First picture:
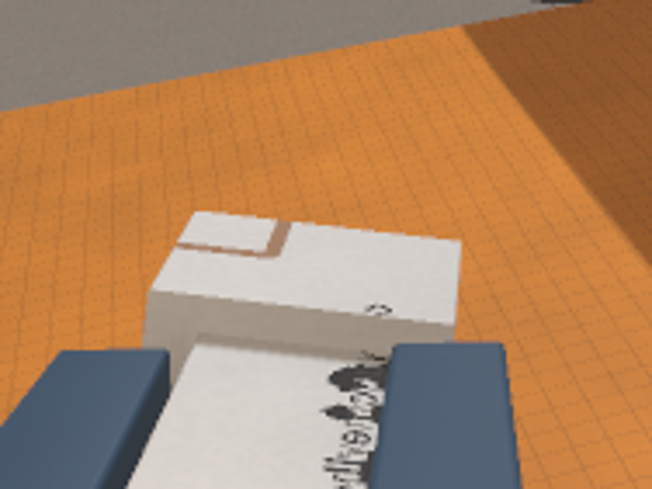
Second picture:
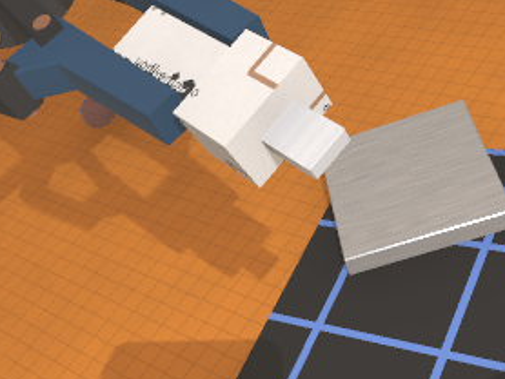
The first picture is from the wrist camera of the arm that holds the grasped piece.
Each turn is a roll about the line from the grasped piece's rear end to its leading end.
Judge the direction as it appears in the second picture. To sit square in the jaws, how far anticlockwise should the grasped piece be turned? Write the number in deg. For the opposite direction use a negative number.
-8

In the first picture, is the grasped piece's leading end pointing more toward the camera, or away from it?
Away

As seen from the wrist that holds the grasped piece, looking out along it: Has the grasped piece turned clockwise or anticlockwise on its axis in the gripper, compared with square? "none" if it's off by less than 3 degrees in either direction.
Clockwise

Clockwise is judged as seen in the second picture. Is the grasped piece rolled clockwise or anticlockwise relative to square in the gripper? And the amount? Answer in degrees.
Anticlockwise, 8 degrees
